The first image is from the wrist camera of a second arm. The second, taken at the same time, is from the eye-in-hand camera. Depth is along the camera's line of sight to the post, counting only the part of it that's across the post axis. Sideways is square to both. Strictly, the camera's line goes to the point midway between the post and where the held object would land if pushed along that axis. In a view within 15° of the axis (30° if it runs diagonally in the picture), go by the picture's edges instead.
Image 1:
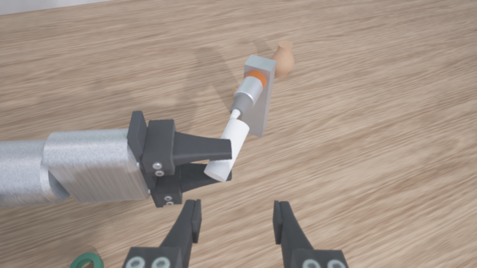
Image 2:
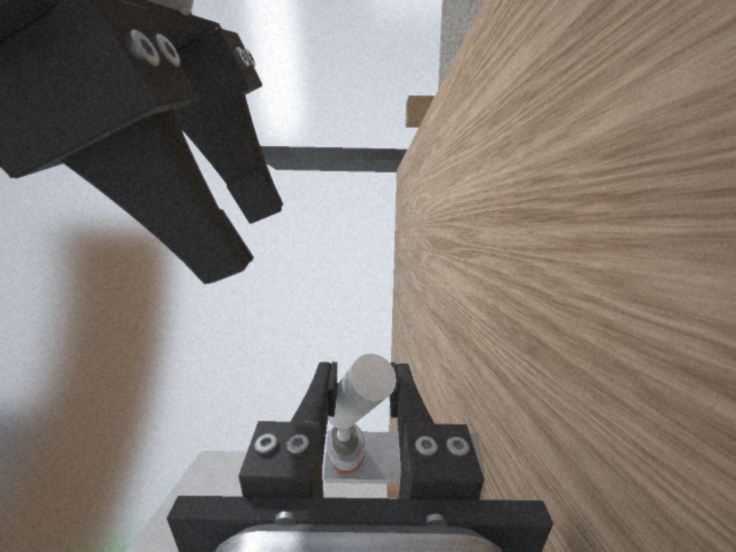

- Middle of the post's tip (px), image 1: (231, 120)
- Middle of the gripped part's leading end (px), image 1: (239, 124)
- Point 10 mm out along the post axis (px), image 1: (226, 129)
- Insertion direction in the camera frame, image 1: [0.37, -0.68, 0.63]
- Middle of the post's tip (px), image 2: (343, 428)
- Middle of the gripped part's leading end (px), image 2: (342, 408)
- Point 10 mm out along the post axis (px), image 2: (342, 422)
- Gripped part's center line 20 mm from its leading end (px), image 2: (354, 396)
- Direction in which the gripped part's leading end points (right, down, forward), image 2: [-0.31, 0.55, 0.77]
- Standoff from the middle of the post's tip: 2.5 mm
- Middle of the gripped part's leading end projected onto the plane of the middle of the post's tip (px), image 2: (342, 410)
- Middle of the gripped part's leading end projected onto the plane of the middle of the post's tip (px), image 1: (240, 122)
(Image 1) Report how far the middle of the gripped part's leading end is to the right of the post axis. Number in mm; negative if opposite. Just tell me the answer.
7.1
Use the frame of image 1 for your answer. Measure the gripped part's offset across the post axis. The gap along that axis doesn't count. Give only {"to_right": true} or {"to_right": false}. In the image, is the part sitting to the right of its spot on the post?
{"to_right": true}
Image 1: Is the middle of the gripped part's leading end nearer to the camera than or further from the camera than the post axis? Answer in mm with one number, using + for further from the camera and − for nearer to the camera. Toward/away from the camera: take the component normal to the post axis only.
-3.3
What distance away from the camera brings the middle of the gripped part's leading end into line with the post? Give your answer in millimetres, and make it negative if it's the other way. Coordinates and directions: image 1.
3.3
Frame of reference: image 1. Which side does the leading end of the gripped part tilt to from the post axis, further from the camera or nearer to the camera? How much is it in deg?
Nearer, 16 deg
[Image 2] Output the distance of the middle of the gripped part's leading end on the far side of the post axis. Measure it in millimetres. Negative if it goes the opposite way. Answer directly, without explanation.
7.8
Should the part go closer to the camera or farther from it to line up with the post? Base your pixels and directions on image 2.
Closer
